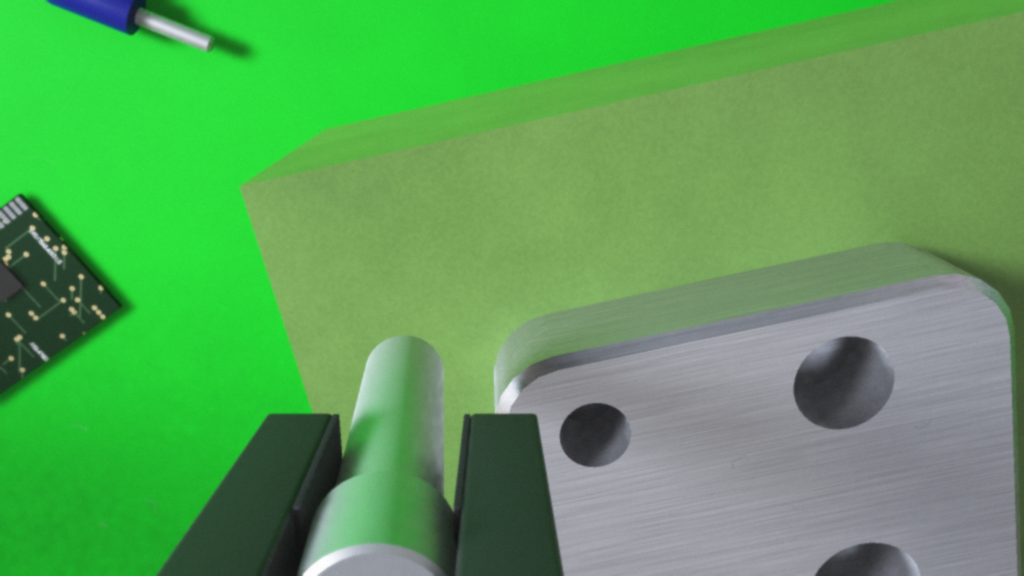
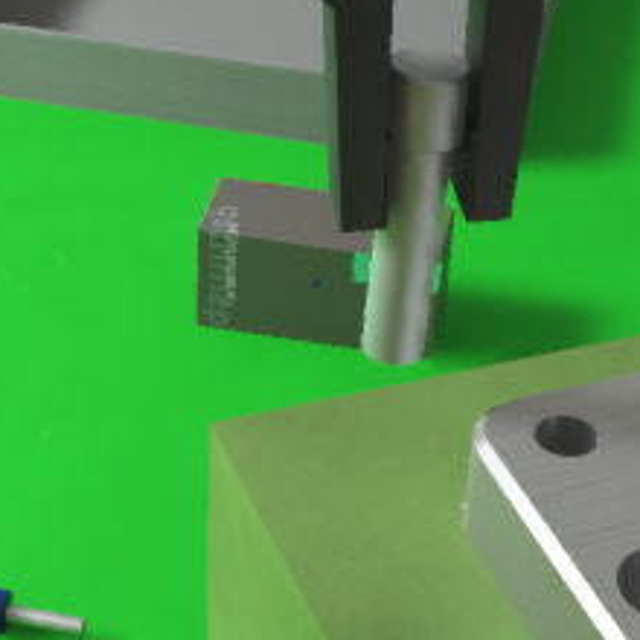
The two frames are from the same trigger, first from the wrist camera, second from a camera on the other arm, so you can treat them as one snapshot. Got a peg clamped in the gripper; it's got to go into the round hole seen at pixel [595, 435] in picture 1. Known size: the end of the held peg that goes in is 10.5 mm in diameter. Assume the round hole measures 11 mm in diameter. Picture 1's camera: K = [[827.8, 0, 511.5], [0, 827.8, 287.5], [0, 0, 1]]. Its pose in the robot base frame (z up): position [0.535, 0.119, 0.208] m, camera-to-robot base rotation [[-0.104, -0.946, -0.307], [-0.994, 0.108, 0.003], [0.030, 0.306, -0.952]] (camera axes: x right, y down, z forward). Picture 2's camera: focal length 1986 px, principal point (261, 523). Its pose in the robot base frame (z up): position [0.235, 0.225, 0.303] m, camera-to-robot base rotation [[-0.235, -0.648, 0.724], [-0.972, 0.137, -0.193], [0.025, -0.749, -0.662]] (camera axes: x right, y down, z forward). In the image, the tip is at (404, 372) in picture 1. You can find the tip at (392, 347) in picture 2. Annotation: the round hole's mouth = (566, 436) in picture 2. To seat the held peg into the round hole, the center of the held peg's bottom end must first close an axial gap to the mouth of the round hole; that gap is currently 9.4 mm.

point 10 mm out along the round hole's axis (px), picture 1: (604, 469)
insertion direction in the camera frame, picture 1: [-0.03, -0.31, 0.95]
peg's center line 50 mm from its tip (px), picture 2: (428, 75)
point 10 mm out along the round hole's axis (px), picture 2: (573, 388)
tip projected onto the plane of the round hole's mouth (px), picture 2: (388, 391)
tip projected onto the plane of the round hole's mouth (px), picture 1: (410, 346)
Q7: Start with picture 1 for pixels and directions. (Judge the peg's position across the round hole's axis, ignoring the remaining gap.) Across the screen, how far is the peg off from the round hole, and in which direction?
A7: 26.8 mm to the left
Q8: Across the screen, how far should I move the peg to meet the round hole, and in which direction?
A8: 26.8 mm to the right
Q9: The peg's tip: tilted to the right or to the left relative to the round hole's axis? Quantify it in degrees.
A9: left, 3 degrees
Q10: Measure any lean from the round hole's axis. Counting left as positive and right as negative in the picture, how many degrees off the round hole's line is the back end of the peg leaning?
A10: -3°
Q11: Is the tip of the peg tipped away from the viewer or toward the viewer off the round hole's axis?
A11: away
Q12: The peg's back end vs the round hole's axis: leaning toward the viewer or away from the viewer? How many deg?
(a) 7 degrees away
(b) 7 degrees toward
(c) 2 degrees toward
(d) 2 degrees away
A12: c
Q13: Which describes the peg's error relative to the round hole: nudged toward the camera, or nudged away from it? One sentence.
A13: It's nudged toward the camera.
